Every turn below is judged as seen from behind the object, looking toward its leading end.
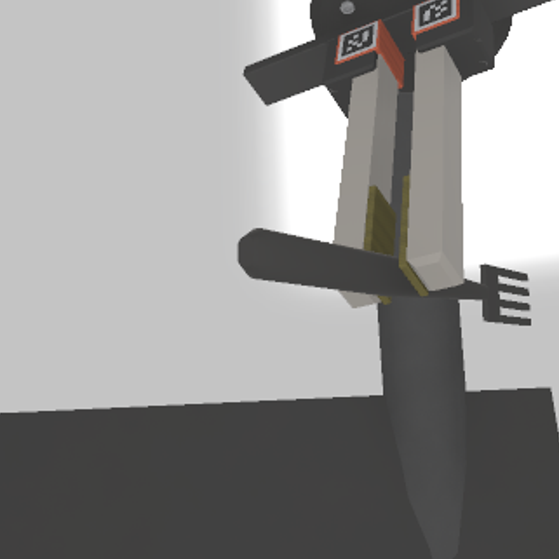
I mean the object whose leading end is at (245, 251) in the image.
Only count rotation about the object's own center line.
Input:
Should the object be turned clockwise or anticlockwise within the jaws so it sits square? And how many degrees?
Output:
clockwise, 9 degrees

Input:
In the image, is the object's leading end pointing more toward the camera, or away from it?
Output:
toward
